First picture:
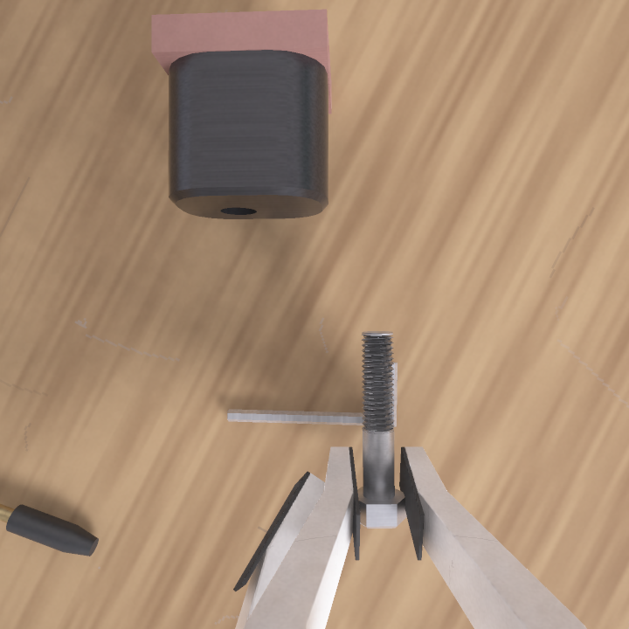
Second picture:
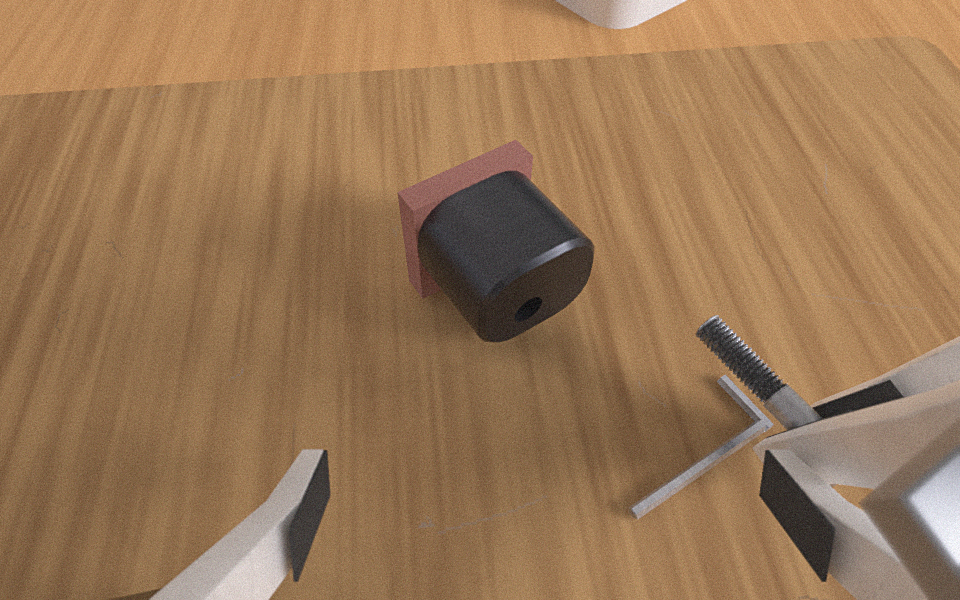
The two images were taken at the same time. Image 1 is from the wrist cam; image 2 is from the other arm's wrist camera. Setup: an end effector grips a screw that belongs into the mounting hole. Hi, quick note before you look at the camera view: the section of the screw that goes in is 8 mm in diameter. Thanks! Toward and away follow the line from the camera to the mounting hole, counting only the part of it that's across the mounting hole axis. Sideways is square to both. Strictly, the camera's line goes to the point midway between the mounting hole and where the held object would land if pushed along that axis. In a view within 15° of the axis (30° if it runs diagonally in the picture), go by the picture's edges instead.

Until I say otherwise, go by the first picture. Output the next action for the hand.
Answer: Swing the screw's tail end 3 degrees closer to the camera, pivoting on its tip. Shift the screw 34 mm left and 5 mm farther from the camera. Then slide it straight in.
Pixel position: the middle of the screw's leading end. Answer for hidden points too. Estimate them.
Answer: (377, 331)
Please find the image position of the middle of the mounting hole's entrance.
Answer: (238, 211)
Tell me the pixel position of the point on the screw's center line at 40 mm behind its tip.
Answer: (378, 494)
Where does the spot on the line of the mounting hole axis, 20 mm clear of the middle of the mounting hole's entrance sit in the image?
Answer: (238, 290)
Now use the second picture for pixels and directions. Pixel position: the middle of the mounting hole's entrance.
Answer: (528, 309)
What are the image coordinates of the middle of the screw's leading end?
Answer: (706, 324)
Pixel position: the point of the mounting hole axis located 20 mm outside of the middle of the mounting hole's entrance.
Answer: (575, 363)
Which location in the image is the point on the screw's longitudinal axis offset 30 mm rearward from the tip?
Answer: (796, 415)
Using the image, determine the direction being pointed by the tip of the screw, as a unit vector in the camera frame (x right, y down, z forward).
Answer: [-0.56, -0.70, 0.45]
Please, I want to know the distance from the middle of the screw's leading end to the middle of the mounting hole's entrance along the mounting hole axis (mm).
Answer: 30 mm
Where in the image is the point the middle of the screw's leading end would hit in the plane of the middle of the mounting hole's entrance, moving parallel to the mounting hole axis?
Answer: (628, 250)
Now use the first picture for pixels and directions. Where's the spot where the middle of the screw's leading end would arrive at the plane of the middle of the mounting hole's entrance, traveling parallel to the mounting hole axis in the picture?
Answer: (376, 207)
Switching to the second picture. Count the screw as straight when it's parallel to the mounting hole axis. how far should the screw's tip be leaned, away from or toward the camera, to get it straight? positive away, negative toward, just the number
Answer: +3°
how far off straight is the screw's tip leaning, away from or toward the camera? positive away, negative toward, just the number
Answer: -3°
